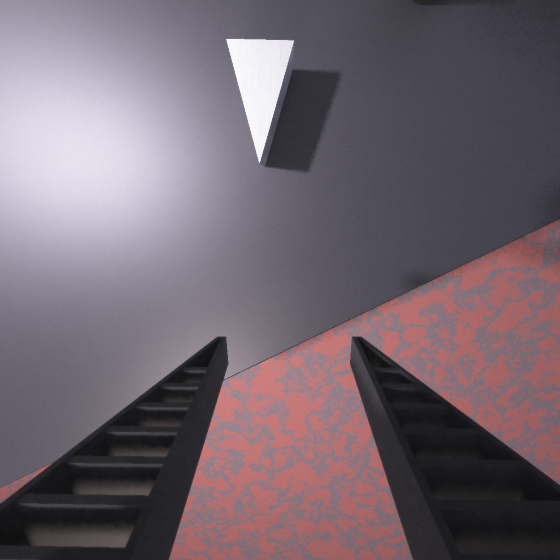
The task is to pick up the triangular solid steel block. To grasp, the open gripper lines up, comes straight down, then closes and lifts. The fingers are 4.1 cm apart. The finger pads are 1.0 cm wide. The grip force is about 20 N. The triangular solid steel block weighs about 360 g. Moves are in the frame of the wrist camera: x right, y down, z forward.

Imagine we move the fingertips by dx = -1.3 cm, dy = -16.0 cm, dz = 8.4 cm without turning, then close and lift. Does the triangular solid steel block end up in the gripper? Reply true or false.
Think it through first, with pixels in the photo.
Open fingertips: (230, 60) and (296, 58)
Their height above the table: 1.5 cm
Way in: clear.
The fingers overlap it by 2.8 cm from their tips.
Width at the pads: 3.5 cm
Once gripped, the pads press on it head-on.
Weight: about 360 g
Center of mass: (262, 94), 2.0 cm horizontally from the middle of where it's gripped
The pads can hold that.
Answer: true
